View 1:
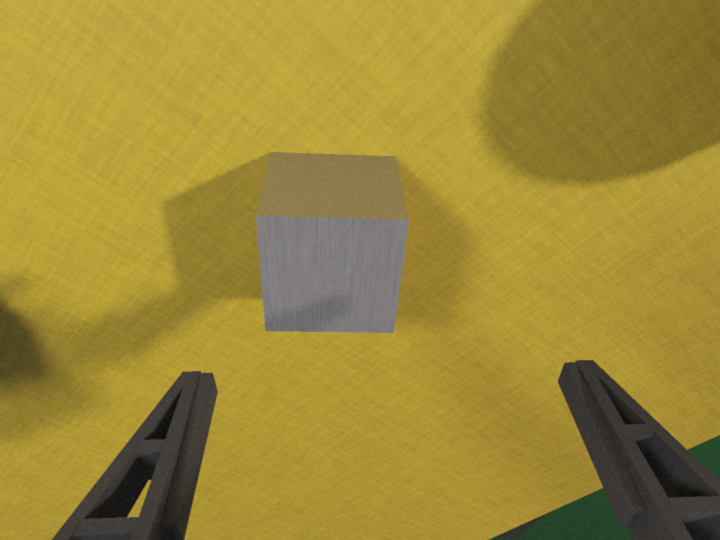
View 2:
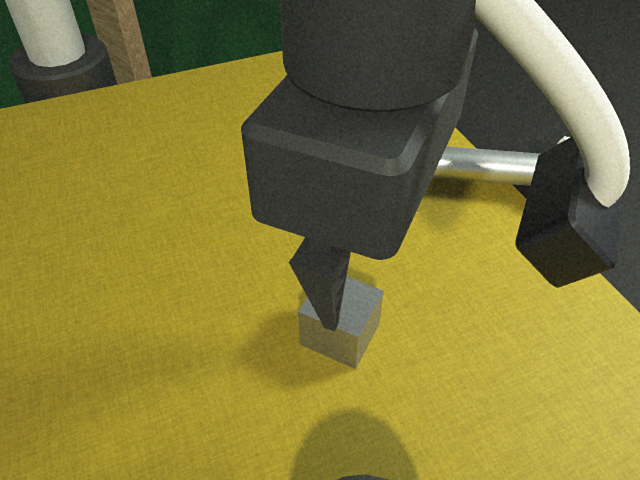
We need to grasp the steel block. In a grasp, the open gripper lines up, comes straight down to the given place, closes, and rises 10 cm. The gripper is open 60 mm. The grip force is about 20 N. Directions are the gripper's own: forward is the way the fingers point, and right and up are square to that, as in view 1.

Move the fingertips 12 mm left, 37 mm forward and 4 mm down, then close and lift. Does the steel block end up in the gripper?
No

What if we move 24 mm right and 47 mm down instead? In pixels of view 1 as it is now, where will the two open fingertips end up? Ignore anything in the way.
(358, 509) and (615, 500)

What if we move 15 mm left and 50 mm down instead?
(189, 522) and (446, 513)
